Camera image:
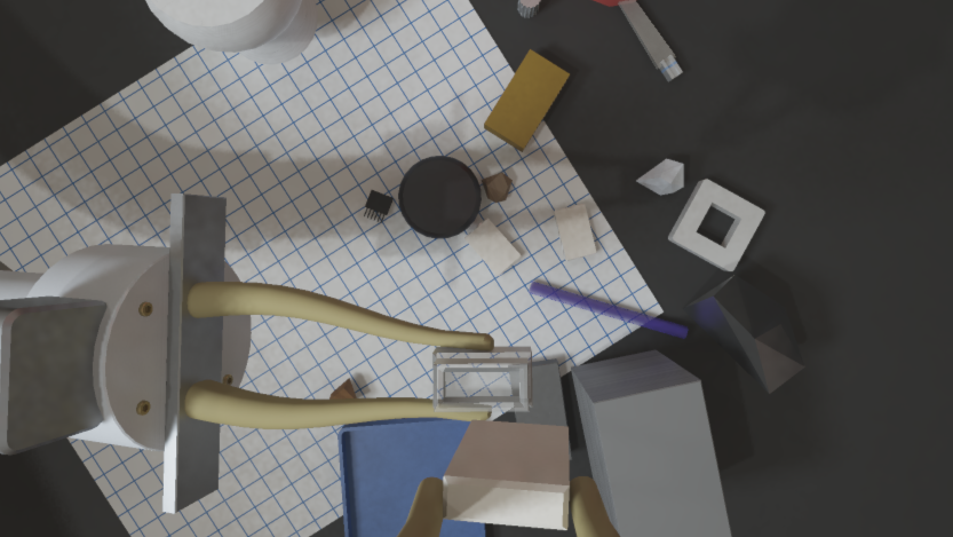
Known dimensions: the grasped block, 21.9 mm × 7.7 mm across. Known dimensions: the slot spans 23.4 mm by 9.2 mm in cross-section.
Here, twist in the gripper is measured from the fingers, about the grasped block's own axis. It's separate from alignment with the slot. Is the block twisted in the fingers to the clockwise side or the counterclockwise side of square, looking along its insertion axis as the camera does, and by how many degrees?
the clockwise side, 3 degrees
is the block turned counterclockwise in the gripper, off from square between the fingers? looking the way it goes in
no
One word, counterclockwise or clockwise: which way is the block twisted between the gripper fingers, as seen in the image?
clockwise
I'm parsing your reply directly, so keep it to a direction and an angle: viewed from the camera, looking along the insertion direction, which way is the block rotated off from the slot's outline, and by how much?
clockwise 3°
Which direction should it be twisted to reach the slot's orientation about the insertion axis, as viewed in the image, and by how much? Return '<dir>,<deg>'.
counterclockwise,3
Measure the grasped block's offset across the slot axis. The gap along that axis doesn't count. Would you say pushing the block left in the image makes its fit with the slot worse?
No
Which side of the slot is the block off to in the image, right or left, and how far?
Right, 10.5 mm
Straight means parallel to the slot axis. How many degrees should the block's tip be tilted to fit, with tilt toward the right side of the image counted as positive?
-5°
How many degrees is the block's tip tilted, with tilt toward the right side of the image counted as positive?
5°
